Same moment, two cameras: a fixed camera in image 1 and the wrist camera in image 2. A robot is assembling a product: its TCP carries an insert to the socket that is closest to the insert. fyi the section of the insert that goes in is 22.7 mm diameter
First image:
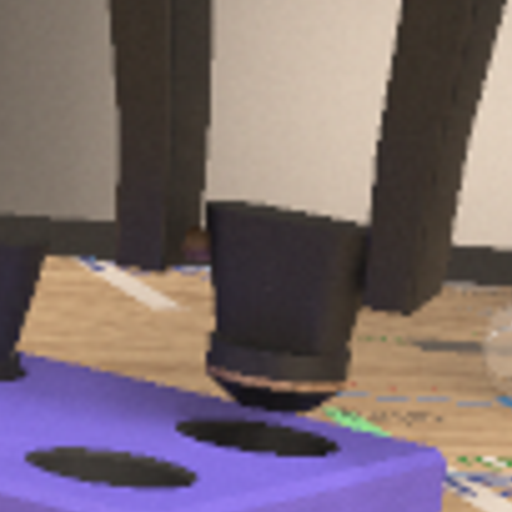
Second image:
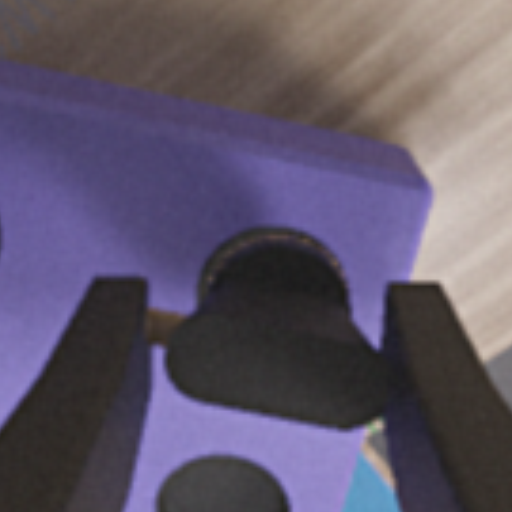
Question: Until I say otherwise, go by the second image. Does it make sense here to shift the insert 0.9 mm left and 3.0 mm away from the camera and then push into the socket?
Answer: Yes. It's already straight, so go ahead.
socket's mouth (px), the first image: x=257, y=437
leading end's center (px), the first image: x=272, y=404
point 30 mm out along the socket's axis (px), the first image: x=279, y=254
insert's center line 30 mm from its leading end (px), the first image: x=295, y=222
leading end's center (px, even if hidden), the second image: x=278, y=293
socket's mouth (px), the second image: x=272, y=300
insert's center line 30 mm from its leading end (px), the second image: x=279, y=371
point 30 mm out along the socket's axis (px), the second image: x=272, y=375
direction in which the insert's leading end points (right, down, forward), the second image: [0.03, -0.40, 0.91]
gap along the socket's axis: 5.2 mm
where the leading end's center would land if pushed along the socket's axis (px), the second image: x=277, y=283
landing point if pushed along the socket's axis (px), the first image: x=268, y=435
